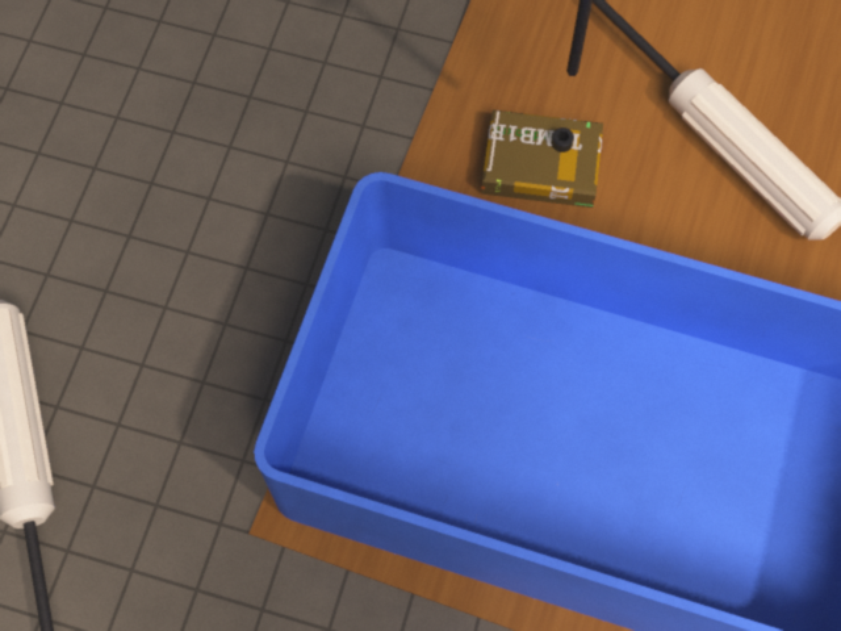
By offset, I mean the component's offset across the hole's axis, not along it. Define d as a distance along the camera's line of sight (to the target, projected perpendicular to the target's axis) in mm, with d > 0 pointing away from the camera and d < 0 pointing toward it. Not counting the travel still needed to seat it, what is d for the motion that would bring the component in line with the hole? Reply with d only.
2.6
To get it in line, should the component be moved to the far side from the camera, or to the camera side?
To the far side from the camera, 2.6 mm.
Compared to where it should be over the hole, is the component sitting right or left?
left
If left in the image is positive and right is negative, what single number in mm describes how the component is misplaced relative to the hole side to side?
+1.0 mm
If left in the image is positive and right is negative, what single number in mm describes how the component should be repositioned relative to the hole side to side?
-1.0 mm
